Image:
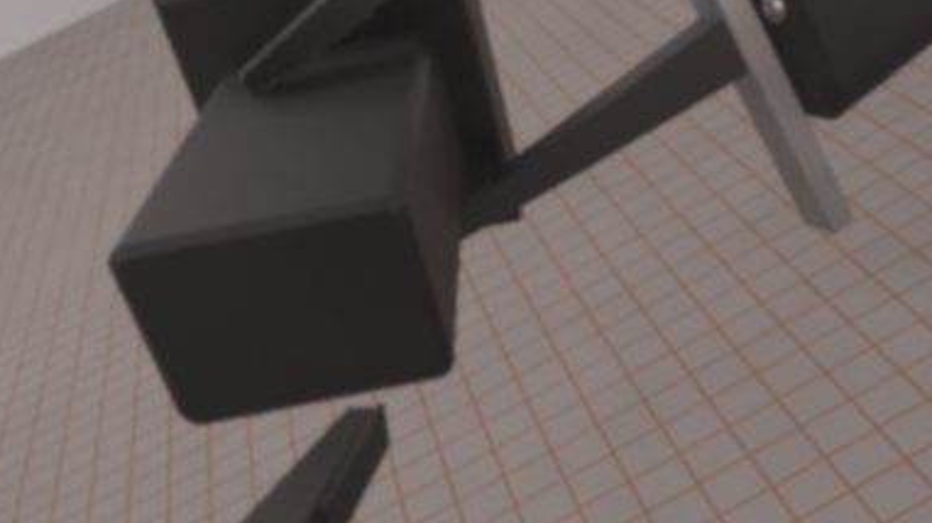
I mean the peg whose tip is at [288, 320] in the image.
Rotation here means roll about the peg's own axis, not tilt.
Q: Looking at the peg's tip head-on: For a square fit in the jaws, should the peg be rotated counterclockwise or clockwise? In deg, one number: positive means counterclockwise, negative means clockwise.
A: 19.5
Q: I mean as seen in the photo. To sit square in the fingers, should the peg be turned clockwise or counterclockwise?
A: Counterclockwise
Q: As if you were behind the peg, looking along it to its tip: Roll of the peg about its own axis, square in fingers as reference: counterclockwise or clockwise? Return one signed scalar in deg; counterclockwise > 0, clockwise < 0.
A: 19.5
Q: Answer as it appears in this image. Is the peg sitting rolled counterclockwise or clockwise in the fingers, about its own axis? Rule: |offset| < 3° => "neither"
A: Clockwise
